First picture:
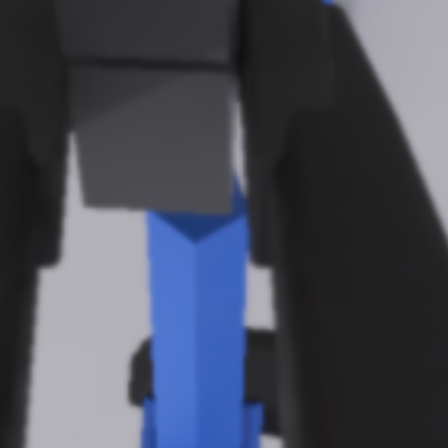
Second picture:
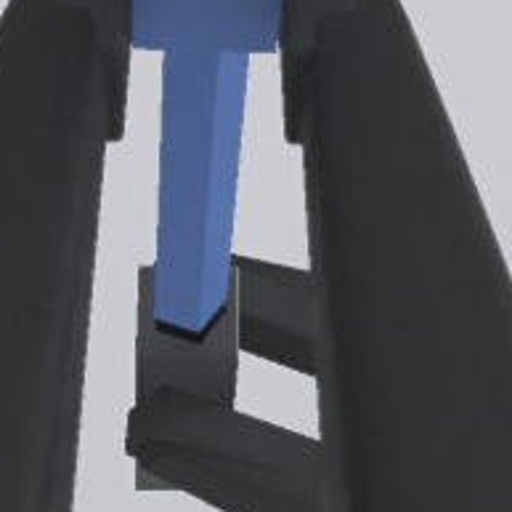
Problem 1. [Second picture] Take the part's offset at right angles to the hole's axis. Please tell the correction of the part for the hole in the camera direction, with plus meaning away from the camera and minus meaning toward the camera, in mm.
+2.4 mm
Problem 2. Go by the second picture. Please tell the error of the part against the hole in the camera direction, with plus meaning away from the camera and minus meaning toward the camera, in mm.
-2.4 mm
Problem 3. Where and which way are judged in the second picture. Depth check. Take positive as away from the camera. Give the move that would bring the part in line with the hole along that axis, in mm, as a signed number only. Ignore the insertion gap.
+2.4
